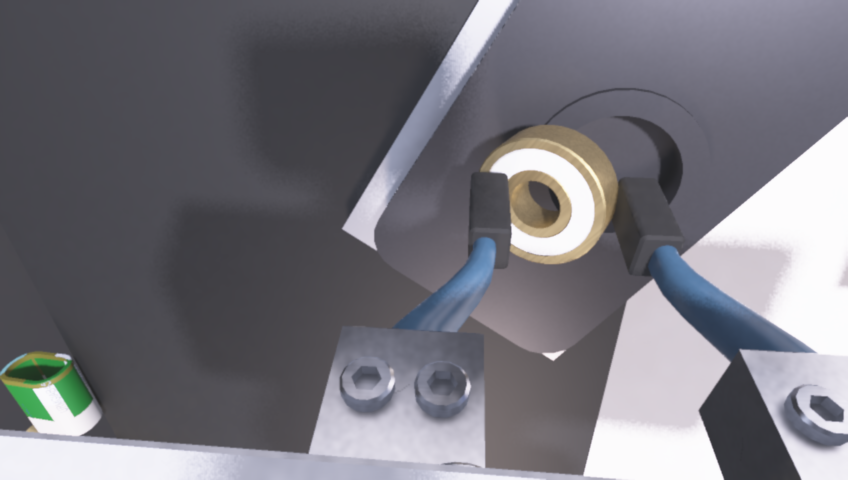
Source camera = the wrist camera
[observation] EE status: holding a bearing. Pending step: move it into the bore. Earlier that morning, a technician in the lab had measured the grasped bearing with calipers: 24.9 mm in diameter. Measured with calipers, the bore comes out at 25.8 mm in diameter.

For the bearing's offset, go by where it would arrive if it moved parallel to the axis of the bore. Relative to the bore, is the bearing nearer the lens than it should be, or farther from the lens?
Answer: Nearer
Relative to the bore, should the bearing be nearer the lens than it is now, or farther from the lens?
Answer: Farther
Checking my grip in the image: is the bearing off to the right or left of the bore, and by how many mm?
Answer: Left, 11.7 mm
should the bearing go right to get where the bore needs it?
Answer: yes
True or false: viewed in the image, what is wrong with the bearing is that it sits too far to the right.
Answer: False
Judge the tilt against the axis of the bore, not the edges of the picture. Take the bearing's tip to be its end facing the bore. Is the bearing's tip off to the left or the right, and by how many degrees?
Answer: The right, 21°
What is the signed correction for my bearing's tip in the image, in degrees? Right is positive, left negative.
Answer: -21°
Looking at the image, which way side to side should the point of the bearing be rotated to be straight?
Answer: Left
